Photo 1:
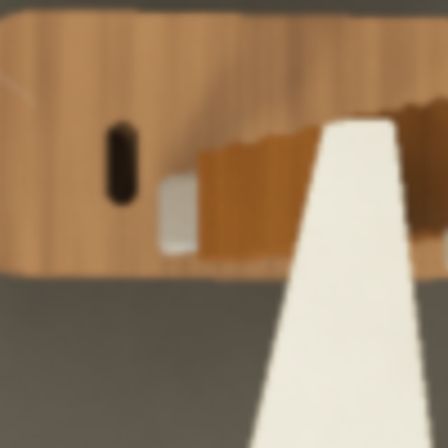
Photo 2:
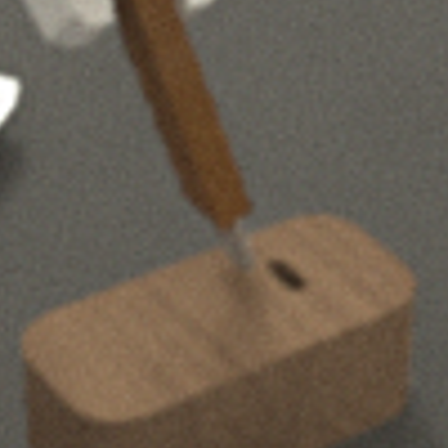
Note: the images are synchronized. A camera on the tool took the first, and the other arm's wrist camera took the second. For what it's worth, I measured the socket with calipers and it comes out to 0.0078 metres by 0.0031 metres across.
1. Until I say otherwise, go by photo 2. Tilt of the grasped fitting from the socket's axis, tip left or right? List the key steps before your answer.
Tip at (239, 257)
30 mm back along its center line: (180, 104)
If it were straight, that would be at (242, 66)
The difference has a component of 60.0 px left
At about 7.9 px/mm, that's 60.0 / 7.9 = 7.6 mm
Its tail end leans asin(7.6 / 30) = 15° that way, so its tip points right
Answer: Right
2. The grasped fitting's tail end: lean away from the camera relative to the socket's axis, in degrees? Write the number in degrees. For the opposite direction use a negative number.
-14
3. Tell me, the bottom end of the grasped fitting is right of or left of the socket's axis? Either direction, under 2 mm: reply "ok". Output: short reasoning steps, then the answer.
Tip at (239, 257), socket at (284, 274)
Gap along the axis ≈ 1.6 mm
Pushed straight in, it lands at (239, 266)
Its miss has a component of 45.7 px left
Scale that way ≈ 7.4 px/mm
Offset = 45.7 / 7.4 = 6.2 mm
Answer: Left
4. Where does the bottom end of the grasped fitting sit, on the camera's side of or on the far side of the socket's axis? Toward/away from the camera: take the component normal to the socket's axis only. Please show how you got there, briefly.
Tip at (239, 257), socket at (284, 274)
Gap along the axis ≈ 1.6 mm
Pushed straight in, it lands at (239, 266)
Its miss has a component of 6.5 px away from the camera
Scale that way ≈ 4.45 px/mm
Offset = 6.5 / 4.45 = 1.5 mm
Answer: Far side
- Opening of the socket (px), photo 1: (122, 163)
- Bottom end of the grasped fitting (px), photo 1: (168, 216)
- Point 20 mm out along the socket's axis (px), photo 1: (141, 147)
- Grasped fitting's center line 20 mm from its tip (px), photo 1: (273, 198)
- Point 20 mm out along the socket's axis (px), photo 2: (288, 150)
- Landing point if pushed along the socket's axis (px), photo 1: (167, 216)
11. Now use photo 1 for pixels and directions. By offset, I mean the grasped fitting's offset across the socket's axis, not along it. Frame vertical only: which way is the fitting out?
Toward the bottom
